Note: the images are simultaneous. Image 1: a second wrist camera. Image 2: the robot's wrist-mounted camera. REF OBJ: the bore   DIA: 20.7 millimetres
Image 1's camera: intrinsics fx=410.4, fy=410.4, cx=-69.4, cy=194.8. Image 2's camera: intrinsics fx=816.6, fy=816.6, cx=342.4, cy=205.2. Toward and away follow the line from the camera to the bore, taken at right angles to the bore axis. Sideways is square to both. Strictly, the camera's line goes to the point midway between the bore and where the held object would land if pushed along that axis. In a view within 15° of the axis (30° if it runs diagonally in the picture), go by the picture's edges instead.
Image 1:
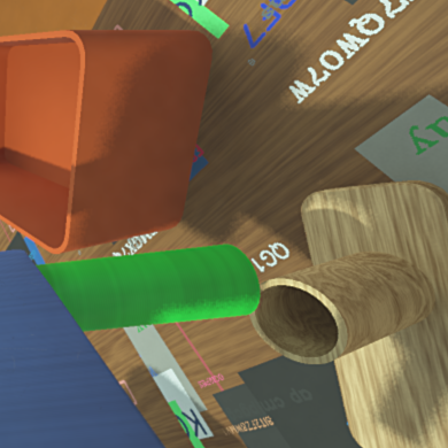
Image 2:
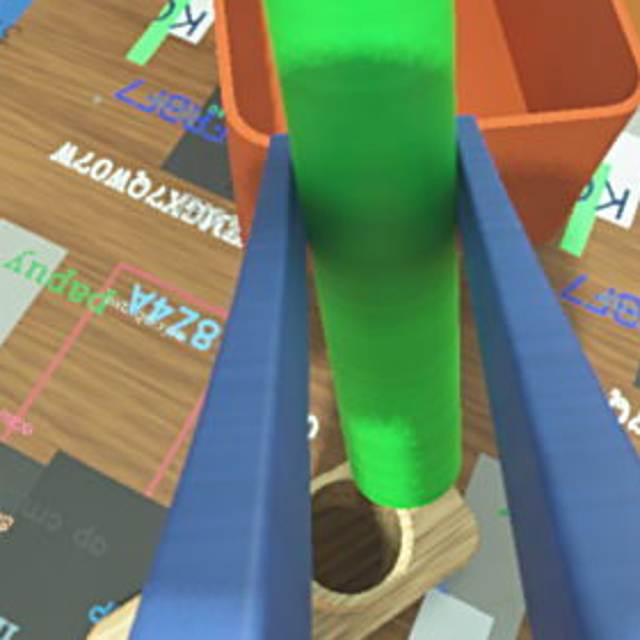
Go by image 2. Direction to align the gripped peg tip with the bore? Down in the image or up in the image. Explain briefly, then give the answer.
Tip at (404, 456), bore at (348, 535)
Gap along the axis ≈ 13.3 mm
Pushed straight in, it lands at (396, 470)
Its miss has a component of 65.2 px up in the image
Scale that way ≈ 5.43 px/mm
Offset = 65.2 / 5.43 = 12.0 mm
So: down
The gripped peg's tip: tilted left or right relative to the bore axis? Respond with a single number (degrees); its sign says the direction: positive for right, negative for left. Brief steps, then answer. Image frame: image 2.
Tip at (404, 456)
50 mm back along its center line: (385, 268)
If it were straight, that would be at (451, 380)
The difference has a component of 57.0 px left
At about 7.32 px/mm, that's 57.0 / 7.32 = 7.8 mm
Its tail end leans asin(7.8 / 50) = 9° that way, so its tip points right
So: 9
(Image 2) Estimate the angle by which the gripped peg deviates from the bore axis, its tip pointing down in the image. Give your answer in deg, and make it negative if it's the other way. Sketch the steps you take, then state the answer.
Tip at (404, 456)
50 mm back along its center line: (385, 268)
If it were straight, that would be at (451, 380)
The difference has a component of 119.4 px up in the image
At about 6.99 px/mm, that's 119.4 / 6.99 = 17.1 mm
Its tail end leans asin(17.1 / 50) = 20° that way, so its tip points down in the image
So: 20
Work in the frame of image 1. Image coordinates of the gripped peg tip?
(233, 279)
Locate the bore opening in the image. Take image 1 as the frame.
(293, 320)
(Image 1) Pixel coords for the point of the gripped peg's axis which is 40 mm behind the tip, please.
(95, 293)
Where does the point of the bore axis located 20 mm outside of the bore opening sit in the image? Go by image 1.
(246, 337)
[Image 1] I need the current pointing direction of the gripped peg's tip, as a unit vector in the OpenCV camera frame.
[0.99, -0.12, -0.04]
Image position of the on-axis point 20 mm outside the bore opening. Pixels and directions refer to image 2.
(356, 521)
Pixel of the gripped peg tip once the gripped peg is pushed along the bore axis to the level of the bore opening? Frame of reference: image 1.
(263, 270)
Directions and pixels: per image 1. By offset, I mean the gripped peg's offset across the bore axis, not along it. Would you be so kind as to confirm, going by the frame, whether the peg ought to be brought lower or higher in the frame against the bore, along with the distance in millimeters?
Lower, 15.2 mm
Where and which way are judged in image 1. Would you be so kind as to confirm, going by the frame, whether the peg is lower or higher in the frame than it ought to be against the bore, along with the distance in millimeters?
Higher, 15.2 mm
